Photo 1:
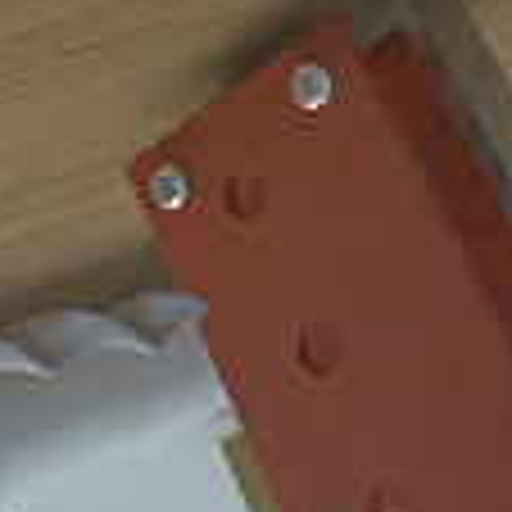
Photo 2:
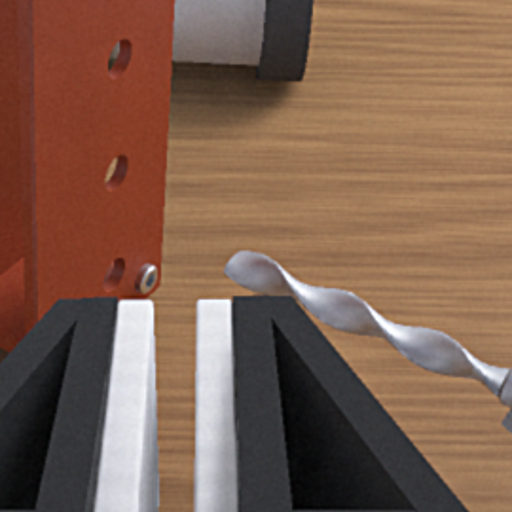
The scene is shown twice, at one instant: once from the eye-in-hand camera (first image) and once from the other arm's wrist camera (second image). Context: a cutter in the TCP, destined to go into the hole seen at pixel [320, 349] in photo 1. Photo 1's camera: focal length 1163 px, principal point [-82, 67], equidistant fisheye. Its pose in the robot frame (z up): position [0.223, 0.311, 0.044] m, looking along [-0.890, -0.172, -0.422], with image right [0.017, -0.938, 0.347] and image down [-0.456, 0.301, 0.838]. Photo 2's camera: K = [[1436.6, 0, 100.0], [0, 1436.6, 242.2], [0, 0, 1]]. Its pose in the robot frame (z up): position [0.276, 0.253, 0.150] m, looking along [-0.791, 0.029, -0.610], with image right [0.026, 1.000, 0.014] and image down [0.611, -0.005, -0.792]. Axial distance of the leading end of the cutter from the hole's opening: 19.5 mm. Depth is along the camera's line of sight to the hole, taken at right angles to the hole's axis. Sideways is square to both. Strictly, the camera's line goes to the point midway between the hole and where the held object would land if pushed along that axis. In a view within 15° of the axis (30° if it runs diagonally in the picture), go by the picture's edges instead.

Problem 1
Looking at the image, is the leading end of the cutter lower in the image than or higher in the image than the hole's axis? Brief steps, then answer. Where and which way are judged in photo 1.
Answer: Leading end at [185, 315], hole at [320, 349]
Gap along the axis ≈ 19.5 mm
Pushed straight in, it lands at [287, 291]
Its miss has a component of 64.5 px up in the image
Scale that way ≈ 9.52 px/mm
Offset = 64.5 / 9.52 = 6.8 mm
Final answer: higher
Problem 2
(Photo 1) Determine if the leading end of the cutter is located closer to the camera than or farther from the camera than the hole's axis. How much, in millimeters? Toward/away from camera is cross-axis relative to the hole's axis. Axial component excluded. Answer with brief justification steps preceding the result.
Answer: Photo 1: leading end at [185, 315], hole at [320, 349]
Photo 2: leading end at [233, 262], hole at [117, 172]
Let g be the gap along the axis, d the offset away from photo 1's camera, and s the offset downward in photo 1
s ≈ -6.8 mm
In photo 1 it looks 10.8 mm out along the axis: 0.48 g + 0.87 d + 0.05 s = 10.8
In photo 2 it looks 19.6 mm out along the axis: 0.88 g + 0.41 d - 0.22 s = 19.6
Solving: g = 19.7 mm, d = 2.0 mm
Final answer: 2.0 mm farther
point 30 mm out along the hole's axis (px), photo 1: [153, 403]
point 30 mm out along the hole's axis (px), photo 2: [302, 252]
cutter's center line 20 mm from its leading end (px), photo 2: [363, 319]
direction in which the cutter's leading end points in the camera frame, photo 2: [-0.81, -0.37, 0.46]
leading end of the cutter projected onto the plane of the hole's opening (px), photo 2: [118, 211]
